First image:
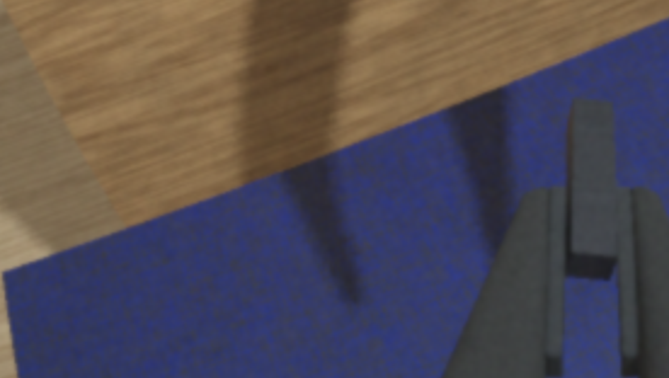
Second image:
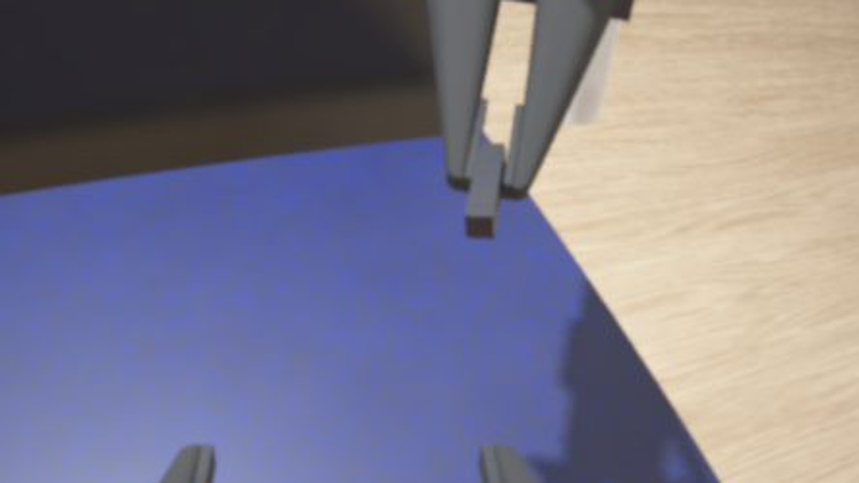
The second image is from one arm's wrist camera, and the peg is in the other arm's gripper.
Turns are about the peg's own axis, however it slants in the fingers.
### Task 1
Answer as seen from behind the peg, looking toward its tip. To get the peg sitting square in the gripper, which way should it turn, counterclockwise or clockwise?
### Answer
counterclockwise
